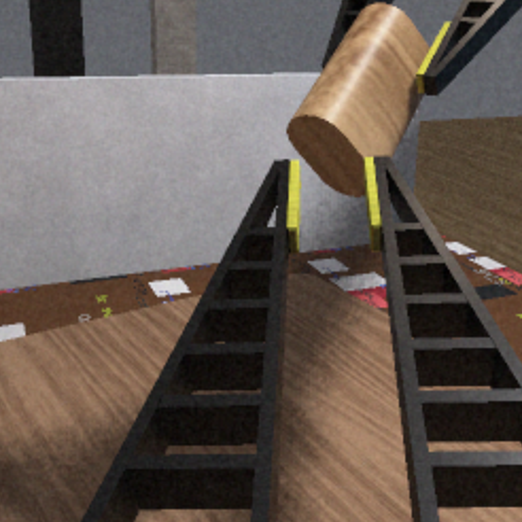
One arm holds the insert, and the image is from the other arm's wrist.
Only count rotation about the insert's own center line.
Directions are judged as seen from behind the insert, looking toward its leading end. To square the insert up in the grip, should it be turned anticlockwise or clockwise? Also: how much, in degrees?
anticlockwise, 27.6°
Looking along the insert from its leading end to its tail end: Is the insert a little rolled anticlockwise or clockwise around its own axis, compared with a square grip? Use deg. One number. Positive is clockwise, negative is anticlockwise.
-27.6
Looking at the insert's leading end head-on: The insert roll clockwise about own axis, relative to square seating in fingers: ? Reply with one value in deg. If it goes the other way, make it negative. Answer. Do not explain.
-27.6
